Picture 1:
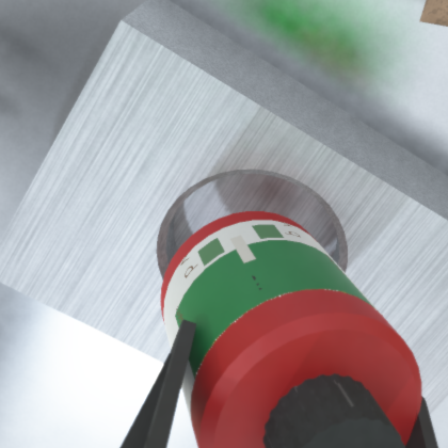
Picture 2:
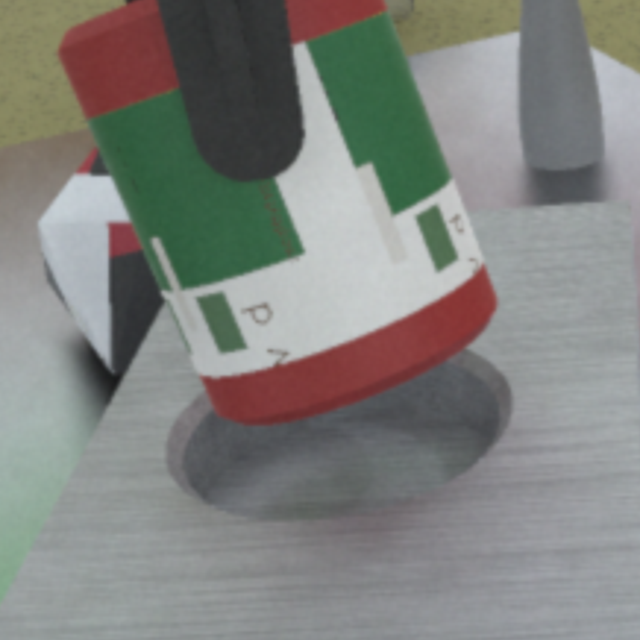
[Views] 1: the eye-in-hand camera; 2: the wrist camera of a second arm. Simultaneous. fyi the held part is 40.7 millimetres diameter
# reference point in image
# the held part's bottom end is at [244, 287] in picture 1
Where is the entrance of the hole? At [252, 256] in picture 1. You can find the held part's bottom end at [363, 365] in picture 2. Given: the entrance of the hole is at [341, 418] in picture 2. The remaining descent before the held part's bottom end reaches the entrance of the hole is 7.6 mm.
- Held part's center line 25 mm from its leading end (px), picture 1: [273, 340]
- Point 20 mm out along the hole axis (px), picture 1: [245, 303]
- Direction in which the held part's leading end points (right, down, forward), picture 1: [-0.33, -0.27, 0.91]
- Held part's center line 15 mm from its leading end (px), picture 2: [321, 264]
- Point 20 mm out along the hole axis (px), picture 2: [316, 290]
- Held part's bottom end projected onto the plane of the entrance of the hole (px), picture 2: [371, 413]
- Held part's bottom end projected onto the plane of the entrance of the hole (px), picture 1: [247, 270]

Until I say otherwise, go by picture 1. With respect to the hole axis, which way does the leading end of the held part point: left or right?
Left

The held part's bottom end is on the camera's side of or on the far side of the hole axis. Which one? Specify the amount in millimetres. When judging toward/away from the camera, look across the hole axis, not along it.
4.2 mm to the far side

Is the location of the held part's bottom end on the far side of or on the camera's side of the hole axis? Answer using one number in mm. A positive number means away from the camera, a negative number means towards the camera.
4.2

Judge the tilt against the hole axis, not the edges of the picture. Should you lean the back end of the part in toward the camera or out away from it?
away

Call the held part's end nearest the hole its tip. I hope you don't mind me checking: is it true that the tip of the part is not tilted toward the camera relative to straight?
Yes
